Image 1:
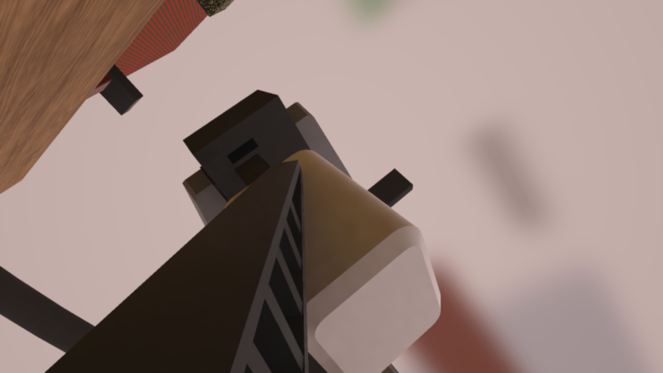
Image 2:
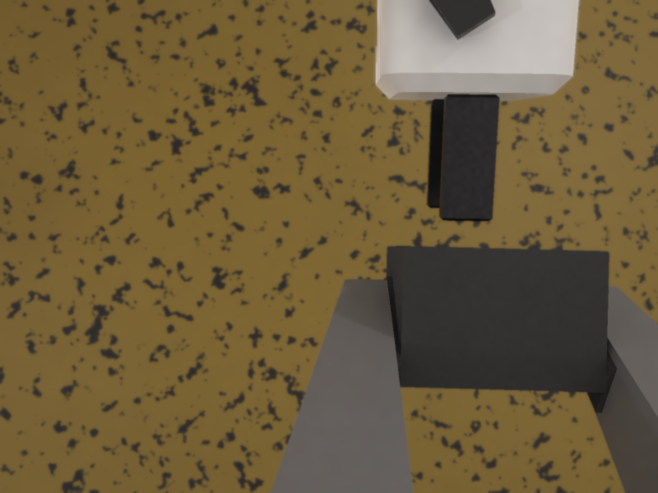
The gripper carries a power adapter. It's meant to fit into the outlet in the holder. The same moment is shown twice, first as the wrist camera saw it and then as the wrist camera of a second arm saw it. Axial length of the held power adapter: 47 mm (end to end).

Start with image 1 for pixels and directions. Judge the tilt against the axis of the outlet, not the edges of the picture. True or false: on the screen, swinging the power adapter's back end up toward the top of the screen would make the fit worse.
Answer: False
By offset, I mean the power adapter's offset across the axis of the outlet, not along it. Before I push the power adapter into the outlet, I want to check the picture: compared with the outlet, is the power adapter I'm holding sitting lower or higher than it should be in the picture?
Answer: lower
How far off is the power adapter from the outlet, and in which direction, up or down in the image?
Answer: 1 mm down
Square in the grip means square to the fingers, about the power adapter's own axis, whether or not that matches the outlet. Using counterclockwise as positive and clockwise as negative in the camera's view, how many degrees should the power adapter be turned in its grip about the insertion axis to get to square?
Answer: -10°
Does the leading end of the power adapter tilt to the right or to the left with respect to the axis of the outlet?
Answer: left
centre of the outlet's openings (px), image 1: x=257, y=171
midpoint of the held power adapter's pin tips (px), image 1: x=259, y=182
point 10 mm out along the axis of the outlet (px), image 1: x=270, y=183
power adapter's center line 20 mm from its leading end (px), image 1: x=299, y=226
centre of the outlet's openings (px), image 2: x=465, y=247
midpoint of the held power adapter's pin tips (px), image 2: x=456, y=213
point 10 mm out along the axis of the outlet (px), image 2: x=467, y=173
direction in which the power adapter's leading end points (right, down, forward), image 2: [-0.01, 0.98, 0.18]
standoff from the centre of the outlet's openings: 0.4 cm
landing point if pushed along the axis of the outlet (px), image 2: x=455, y=247
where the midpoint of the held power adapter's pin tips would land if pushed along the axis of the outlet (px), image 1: x=254, y=177
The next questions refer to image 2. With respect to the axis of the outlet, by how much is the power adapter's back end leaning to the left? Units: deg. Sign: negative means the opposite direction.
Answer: -1
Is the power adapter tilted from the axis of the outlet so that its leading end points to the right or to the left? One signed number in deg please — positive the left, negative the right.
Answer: 1
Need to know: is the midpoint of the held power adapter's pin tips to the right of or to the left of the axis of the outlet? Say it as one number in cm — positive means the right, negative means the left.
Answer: -0.1
